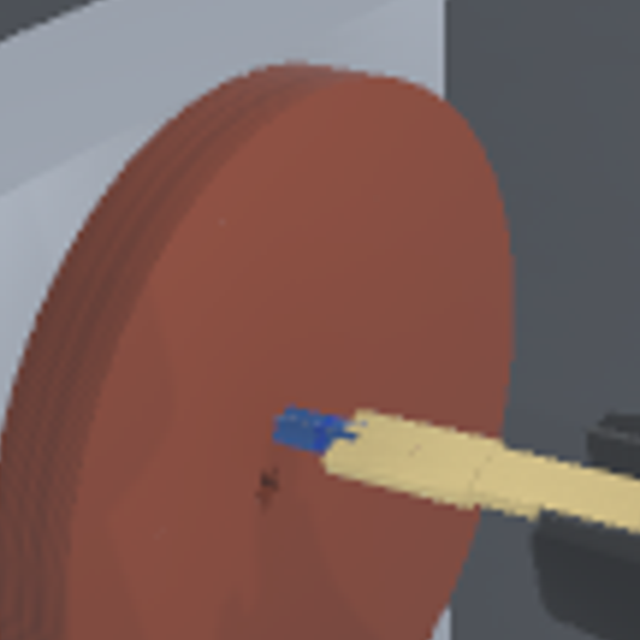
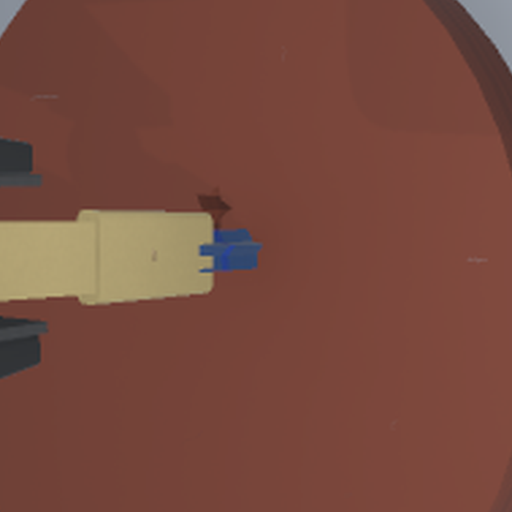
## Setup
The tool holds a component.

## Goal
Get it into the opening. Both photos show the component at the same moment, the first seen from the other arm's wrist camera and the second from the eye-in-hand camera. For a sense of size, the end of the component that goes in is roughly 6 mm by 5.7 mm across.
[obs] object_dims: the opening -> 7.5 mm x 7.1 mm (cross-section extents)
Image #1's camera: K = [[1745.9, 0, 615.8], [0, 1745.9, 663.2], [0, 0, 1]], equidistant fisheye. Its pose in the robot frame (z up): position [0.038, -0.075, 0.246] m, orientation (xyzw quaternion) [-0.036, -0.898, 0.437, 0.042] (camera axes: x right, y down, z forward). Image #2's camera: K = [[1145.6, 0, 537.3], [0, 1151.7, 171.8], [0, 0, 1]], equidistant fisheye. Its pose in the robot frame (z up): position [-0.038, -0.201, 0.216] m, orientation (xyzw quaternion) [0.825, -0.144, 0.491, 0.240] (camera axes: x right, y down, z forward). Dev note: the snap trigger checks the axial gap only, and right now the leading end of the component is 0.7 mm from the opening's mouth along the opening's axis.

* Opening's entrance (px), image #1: (268, 487)
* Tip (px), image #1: (282, 426)
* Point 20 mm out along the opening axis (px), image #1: (381, 522)
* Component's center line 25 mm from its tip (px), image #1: (425, 460)
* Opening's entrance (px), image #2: (212, 209)
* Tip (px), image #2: (247, 250)
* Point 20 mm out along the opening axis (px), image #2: (120, 207)
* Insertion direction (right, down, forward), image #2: [0.41, 0.04, 0.91]
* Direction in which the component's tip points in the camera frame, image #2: [0.35, 0.03, 0.94]
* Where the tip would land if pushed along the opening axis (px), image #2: (250, 250)
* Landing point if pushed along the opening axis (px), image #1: (279, 425)

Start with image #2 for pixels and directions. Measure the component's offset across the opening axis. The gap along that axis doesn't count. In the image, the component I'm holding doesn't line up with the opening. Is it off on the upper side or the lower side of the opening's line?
lower

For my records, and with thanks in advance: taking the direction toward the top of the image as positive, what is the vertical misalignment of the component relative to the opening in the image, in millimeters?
-6.2 mm

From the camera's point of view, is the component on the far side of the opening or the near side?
The near side

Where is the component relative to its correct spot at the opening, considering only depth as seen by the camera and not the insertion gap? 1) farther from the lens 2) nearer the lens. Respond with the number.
2

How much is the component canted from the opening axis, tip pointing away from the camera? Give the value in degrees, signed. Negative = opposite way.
4

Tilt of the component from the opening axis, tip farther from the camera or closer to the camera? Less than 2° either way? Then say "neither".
Farther

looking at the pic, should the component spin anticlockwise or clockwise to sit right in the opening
clockwise

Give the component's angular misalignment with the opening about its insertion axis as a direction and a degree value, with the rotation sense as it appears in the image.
anticlockwise 16 deg

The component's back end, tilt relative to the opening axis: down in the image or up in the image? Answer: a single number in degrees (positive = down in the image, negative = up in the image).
0
